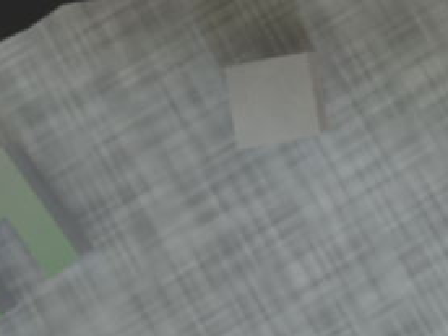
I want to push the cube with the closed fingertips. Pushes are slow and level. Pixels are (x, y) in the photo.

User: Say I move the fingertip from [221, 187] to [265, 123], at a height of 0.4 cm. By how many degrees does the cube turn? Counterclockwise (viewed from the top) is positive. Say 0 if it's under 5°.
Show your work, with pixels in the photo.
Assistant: In the photo, it goes mostly up.
The center of mass is at [279, 98]. Projected to the push's height, it's at [283, 97].
The push's line passes through the center of mass.
Pushing up, through the center of mass, slides it with almost no turn.
Answer: 0
